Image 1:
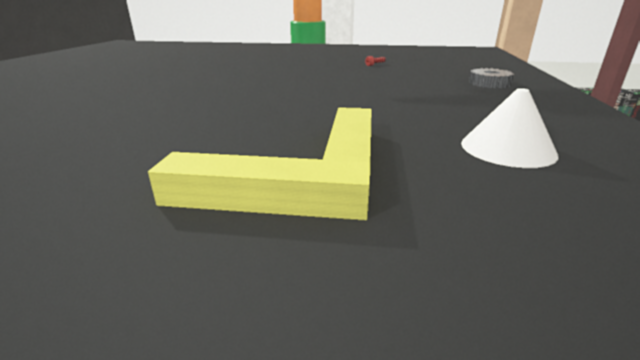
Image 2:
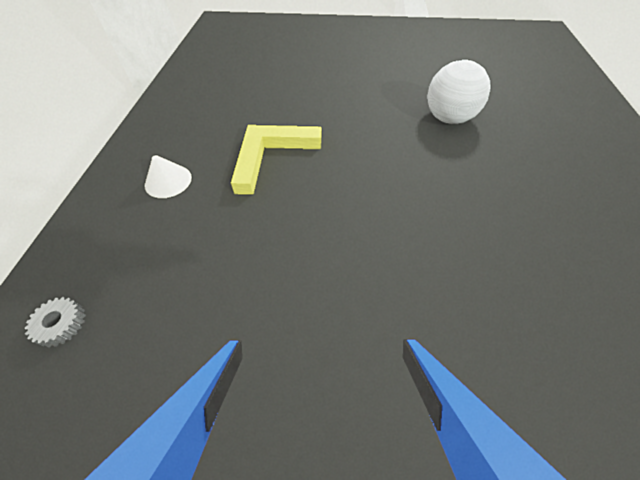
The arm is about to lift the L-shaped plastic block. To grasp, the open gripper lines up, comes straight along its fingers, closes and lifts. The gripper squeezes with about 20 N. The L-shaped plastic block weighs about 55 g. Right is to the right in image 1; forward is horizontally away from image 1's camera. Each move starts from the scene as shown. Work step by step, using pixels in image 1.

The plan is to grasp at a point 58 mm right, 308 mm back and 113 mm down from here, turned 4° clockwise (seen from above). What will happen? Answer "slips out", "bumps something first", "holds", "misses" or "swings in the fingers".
Open fingertips: [271, 139] and [419, 146]
Their height above the table: 28 mm
Way in: clear.
Between the pads: nothing. They close 12 mm to the side of it.
Answer: misses

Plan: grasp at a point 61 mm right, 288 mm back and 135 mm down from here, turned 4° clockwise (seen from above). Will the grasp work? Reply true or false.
Open fingertips: [285, 164] and [409, 172]
Their height above the table: 6 mm
Way in: clear.
The fingers overlap it by 19 mm from their tips.
Width at the pads: 20 mm
Once gripped, the pads press on it head-on.
Weight: about 55 g
Center of mass: [308, 163]
The pads can hold that.
Answer: true

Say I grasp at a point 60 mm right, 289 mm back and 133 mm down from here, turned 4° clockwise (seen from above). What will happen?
Open fingertips: [283, 162] and [409, 169]
Their height above the table: 8 mm
Way in: clear.
The fingers overlap it by 16 mm from their tips.
Width at the pads: 20 mm
Once gripped, the pads press on it head-on.
Weight: about 55 g
Center of mass: [308, 163]
The pads can hold that.
Answer: It's held firmly, and lifts cleanly.

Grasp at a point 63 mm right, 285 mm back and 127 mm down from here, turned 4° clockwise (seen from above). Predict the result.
Open fingertips: [288, 148] and [413, 154]
Their height above the table: 14 mm
Way in: clear.
The fingers overlap it by 8 mm from their tips.
Width at the pads: 20 mm
Once gripped, the pads press on it head-on.
Weight: about 55 g
Center of mass: [308, 163]
The pads can hold that.
Answer: It's held firmly, and lifts cleanly.

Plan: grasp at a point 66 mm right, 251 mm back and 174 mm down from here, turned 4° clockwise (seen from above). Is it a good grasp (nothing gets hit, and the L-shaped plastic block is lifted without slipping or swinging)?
Open fingertips: [300, 194] and [397, 201]
Their height above the table: -33 mm
Way in: a finger hits the table at [309, 127].
Answer: No.

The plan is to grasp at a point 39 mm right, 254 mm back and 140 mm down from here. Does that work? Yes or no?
Open fingertips: [252, 150] and [356, 153]
Their height above the table: 0 mm
Way in: a finger hits the L-shaped plastic block at [357, 116].
Answer: No
